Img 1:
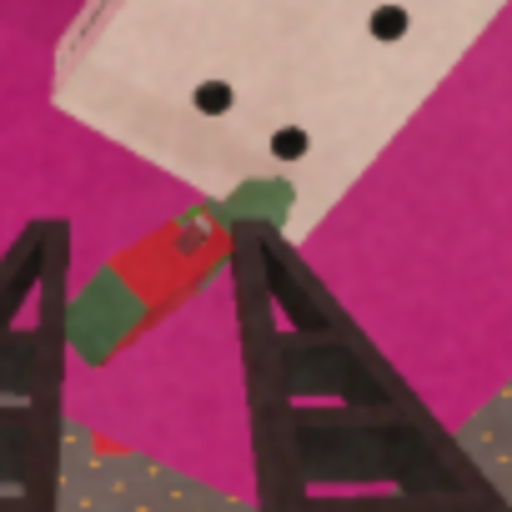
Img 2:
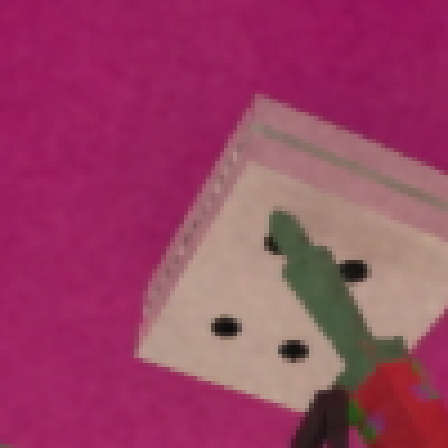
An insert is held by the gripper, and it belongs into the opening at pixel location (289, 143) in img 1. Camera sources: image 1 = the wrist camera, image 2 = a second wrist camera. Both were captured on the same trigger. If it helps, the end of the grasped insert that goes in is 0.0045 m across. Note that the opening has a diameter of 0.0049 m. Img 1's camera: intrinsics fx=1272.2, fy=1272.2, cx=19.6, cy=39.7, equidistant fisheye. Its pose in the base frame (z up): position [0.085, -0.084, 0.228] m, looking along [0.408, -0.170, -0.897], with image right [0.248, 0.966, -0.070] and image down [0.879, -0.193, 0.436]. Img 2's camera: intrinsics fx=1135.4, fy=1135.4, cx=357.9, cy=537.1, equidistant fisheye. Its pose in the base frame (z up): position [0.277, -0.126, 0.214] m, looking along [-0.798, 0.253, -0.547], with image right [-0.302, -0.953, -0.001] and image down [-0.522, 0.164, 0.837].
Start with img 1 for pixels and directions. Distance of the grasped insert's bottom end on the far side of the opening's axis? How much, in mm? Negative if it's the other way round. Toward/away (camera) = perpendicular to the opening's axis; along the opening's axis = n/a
6.3

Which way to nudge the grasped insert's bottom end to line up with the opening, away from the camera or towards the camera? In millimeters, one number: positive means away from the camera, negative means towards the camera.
-6.3

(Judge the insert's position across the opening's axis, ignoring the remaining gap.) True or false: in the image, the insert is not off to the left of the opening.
False

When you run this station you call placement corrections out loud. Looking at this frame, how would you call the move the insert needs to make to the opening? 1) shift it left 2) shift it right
2

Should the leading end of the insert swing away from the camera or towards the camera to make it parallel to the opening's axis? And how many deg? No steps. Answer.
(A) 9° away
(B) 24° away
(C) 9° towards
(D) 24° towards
D

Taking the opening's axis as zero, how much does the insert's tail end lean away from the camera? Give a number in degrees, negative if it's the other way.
-24

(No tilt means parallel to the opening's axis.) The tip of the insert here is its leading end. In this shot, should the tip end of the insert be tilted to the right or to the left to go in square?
It should be tilted to the left.

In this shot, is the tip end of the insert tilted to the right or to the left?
It's tilted to the right.
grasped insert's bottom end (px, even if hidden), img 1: [285, 189]
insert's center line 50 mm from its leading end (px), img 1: [113, 307]
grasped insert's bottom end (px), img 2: [275, 213]
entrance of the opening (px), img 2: [281, 243]
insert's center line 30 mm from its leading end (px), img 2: [374, 376]
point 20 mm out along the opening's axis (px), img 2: [274, 340]
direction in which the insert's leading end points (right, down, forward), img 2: [-0.47, -0.84, 0.27]
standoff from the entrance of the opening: 0.7 mm
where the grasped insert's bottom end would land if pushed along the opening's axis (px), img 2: [276, 210]
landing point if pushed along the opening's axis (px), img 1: [285, 186]

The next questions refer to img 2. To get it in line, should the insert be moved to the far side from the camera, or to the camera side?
To the far side from the camera, 6.4 mm.

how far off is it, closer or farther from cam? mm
closer, 6.4 mm
